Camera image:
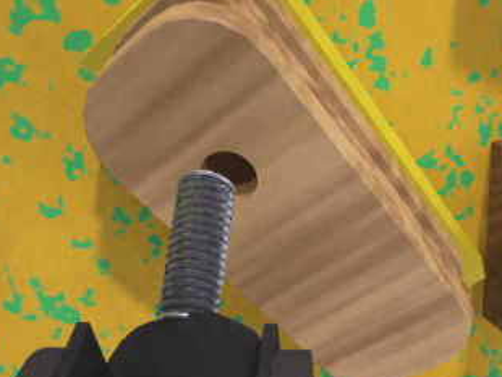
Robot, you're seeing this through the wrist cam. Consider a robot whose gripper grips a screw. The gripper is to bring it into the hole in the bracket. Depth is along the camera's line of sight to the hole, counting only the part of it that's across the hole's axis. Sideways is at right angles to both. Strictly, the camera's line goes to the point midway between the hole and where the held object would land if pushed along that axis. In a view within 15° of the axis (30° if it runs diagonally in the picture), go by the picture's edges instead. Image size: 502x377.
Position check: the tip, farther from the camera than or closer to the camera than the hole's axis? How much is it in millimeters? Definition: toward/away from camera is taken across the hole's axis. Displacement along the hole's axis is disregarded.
Closer, 3.7 mm

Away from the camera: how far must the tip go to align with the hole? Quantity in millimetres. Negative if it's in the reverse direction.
+3.7

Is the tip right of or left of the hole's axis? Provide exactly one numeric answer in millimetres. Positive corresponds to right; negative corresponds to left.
-3.2

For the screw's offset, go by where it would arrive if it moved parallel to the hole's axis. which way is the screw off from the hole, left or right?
left

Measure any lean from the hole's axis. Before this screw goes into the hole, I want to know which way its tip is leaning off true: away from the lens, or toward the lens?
Toward the lens
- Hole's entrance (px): (228, 177)
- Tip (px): (207, 184)
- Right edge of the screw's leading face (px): (235, 191)
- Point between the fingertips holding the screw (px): (190, 369)
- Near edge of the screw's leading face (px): (212, 171)
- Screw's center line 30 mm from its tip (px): (183, 349)
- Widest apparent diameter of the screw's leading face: 57 px
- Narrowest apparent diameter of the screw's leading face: 27 px
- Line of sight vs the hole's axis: 32.5 degrees
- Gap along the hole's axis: 9.9 mm
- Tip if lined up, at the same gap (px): (221, 207)
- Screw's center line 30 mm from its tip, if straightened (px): (174, 299)
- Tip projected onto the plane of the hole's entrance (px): (216, 155)
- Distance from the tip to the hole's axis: 4.9 mm
